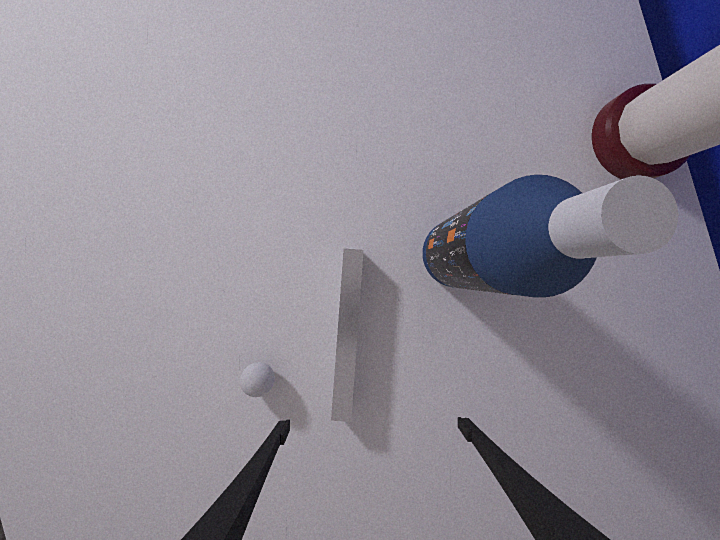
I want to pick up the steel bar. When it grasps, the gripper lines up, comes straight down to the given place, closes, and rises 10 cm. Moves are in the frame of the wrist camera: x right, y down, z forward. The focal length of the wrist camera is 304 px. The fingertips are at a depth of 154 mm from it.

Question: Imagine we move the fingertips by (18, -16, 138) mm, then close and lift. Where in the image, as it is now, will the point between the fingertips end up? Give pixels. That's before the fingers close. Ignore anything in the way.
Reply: (386, 334)

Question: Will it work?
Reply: No.

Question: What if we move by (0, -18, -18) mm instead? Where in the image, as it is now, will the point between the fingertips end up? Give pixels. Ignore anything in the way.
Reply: (376, 402)

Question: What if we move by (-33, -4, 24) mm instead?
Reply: (315, 395)

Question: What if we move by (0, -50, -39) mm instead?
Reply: (379, 343)

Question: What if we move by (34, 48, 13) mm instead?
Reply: (434, 499)
